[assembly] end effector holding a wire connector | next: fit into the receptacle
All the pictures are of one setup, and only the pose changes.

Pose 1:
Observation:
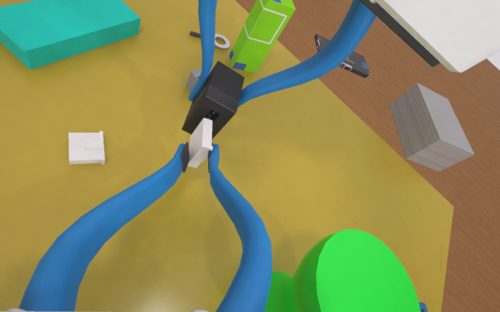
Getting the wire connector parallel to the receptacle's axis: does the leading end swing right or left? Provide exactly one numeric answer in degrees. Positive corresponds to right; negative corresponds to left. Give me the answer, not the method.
11
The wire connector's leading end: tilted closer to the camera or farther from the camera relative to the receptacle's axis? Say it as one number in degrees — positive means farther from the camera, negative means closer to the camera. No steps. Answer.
-3
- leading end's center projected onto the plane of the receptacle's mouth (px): (202, 124)

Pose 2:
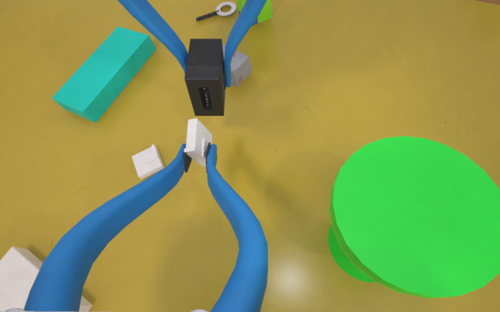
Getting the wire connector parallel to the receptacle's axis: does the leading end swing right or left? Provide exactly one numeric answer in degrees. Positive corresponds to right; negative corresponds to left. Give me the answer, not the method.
2
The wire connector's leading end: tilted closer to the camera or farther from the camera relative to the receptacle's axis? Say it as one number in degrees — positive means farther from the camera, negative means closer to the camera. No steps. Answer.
-5
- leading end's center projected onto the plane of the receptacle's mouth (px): (203, 100)

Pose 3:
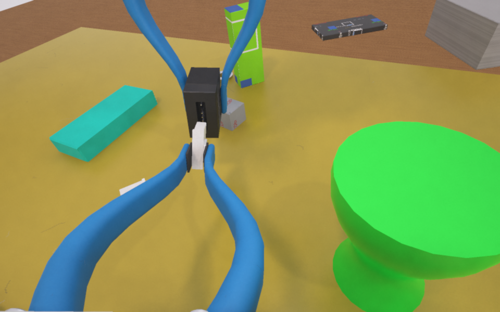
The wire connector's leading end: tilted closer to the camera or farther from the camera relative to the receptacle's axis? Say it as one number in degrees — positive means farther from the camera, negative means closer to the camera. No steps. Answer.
20
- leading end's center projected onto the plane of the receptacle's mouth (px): (203, 126)

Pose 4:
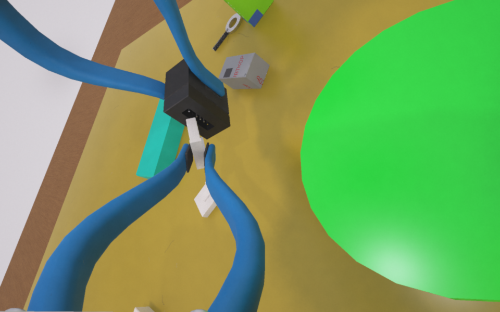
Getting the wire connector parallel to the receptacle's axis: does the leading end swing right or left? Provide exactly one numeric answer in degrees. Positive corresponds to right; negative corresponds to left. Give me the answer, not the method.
8
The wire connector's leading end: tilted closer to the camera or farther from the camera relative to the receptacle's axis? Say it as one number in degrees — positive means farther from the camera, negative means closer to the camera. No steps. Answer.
8
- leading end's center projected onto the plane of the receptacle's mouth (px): (193, 129)

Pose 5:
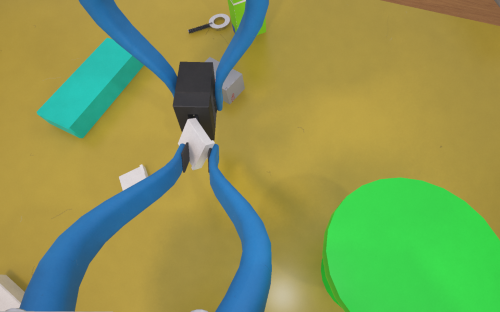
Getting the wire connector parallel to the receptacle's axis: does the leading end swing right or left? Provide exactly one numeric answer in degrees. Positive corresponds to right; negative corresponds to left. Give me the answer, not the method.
34
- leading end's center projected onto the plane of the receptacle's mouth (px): (187, 125)

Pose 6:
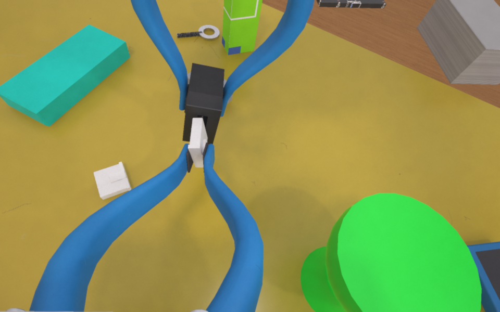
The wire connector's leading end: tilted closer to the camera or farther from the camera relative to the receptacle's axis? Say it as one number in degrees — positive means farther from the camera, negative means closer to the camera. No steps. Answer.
-4
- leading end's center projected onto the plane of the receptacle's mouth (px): (200, 127)

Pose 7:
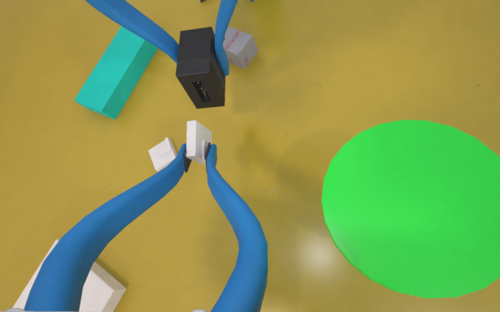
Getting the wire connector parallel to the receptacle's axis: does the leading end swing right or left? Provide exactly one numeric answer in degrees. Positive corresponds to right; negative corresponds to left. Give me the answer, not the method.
3
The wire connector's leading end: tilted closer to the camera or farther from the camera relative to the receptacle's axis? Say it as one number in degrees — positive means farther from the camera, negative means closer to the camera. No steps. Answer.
-8
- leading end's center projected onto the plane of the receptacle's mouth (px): (202, 92)

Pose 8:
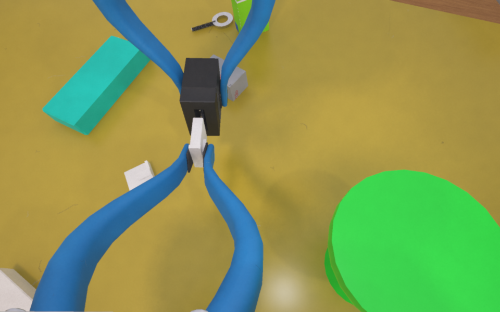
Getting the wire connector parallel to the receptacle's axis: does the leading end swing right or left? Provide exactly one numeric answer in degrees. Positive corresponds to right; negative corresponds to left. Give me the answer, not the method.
0
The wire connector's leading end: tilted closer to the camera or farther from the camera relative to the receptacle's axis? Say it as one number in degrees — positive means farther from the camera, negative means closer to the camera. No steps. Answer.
0
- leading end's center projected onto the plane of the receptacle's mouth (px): (201, 120)
